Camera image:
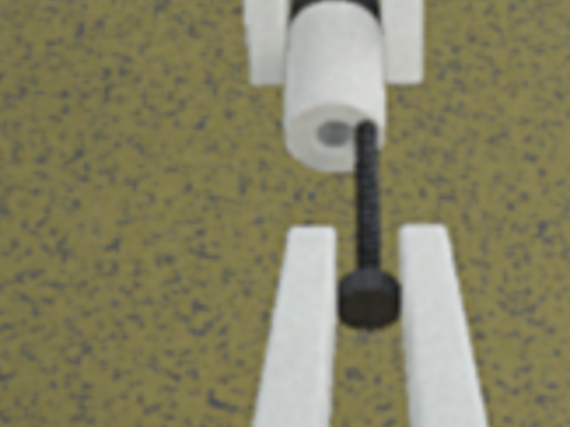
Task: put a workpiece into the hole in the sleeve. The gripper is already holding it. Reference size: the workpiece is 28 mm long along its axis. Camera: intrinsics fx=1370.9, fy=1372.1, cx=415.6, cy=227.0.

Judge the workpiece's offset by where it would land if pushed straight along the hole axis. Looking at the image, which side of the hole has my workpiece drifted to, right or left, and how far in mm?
Right, 3.8 mm

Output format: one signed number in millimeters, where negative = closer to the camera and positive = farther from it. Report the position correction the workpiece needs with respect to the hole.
2.1

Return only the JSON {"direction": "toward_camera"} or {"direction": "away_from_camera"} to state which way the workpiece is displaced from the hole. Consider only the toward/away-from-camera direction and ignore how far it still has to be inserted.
{"direction": "toward_camera"}

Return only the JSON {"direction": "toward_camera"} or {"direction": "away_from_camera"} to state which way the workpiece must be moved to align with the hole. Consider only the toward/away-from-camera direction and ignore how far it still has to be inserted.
{"direction": "away_from_camera"}
